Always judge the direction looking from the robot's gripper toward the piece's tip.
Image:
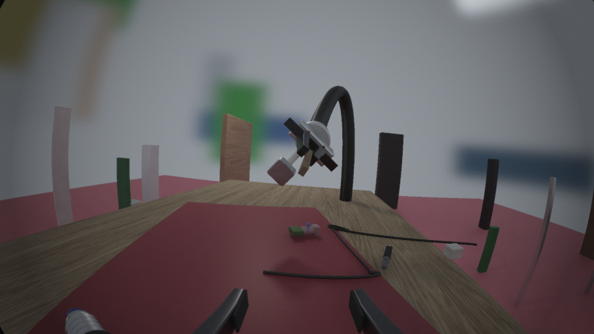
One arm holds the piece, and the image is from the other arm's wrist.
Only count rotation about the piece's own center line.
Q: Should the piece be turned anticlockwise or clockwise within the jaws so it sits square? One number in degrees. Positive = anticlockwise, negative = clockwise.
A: 11
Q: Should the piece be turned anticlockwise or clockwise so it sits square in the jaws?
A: anticlockwise
